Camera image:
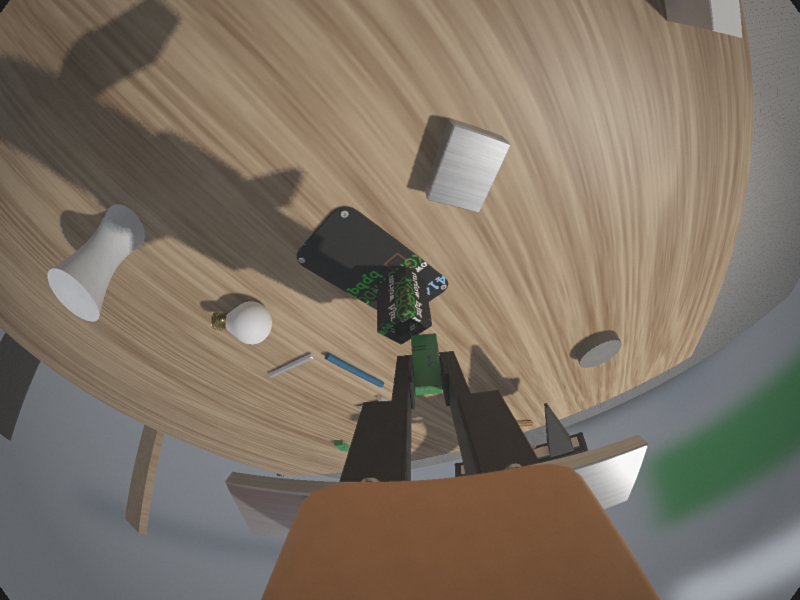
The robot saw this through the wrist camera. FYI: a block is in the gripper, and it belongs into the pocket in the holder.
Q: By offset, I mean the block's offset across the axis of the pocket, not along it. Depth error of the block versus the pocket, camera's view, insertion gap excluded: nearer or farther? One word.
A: farther

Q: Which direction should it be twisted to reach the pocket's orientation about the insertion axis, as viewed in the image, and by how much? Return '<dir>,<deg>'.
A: counterclockwise,40

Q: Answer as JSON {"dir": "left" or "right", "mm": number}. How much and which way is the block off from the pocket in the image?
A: {"dir": "right", "mm": 11}

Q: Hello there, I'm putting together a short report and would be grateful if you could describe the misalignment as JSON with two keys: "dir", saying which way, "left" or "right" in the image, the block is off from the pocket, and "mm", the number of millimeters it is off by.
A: {"dir": "right", "mm": 11}

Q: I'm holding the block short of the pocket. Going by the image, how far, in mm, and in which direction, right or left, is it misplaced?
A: 11 mm, right
